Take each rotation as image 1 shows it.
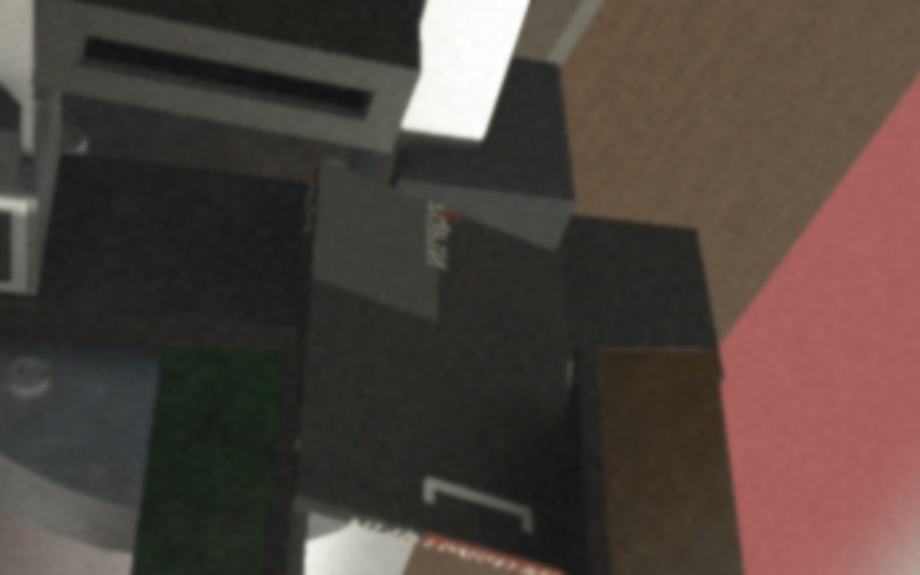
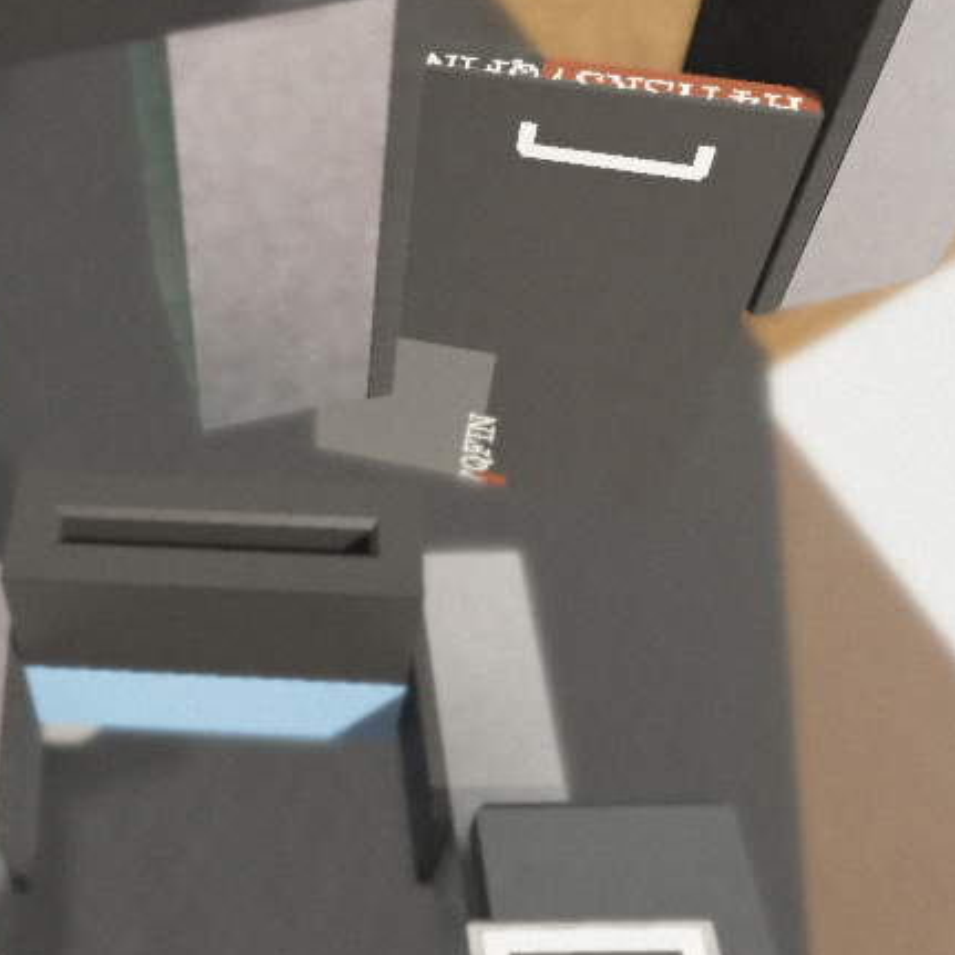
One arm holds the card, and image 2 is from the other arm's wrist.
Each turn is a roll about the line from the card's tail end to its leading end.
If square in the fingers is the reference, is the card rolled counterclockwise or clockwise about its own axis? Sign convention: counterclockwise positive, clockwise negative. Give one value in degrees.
-30.0
